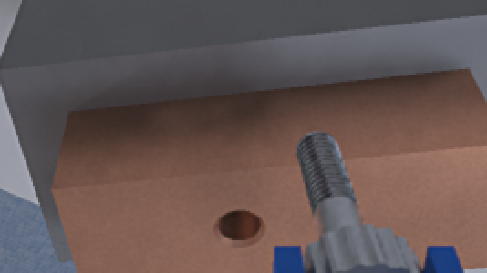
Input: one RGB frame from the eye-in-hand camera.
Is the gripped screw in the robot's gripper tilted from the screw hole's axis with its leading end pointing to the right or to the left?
Left
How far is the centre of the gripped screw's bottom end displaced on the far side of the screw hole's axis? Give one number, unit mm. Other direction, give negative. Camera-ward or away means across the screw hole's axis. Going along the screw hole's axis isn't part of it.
-19.8
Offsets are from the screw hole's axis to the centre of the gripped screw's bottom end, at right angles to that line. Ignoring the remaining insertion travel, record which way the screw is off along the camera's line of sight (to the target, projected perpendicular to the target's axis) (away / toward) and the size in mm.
Toward, 19.8 mm
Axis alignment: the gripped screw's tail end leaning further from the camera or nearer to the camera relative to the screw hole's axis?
Nearer
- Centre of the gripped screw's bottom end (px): (316, 147)
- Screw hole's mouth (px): (239, 229)
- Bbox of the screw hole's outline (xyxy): [218, 213, 260, 244]
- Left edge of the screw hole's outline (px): (218, 231)
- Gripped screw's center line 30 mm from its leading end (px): (351, 262)
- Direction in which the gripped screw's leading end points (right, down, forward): [-0.04, -0.44, 0.90]
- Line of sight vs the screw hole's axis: 46°
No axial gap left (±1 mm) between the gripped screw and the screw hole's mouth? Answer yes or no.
Yes
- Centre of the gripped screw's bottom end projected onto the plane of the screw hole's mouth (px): (316, 146)
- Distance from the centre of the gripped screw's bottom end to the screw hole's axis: 26.0 mm
